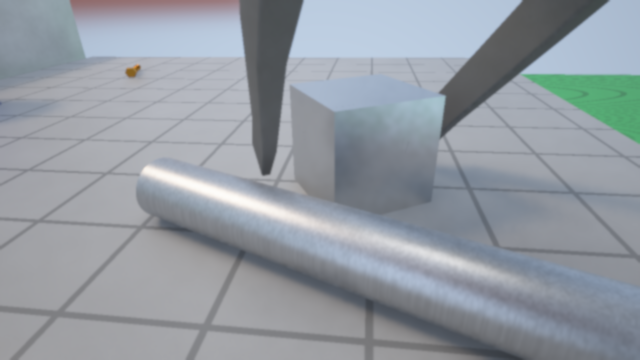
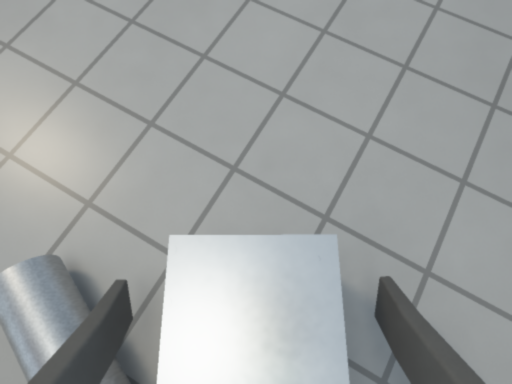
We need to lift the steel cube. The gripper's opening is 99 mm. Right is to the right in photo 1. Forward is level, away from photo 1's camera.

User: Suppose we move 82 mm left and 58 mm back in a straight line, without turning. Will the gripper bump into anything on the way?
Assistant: Yes.
